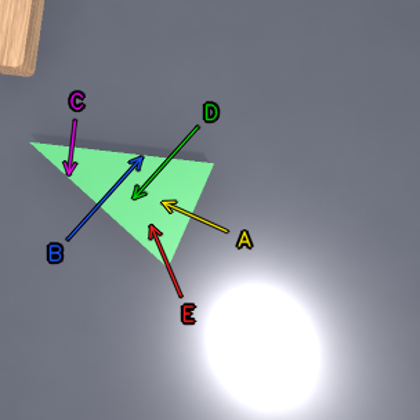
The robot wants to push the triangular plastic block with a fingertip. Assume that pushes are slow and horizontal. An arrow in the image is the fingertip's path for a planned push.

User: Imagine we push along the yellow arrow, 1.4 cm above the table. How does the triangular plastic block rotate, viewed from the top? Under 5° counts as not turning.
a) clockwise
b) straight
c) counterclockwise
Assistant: b
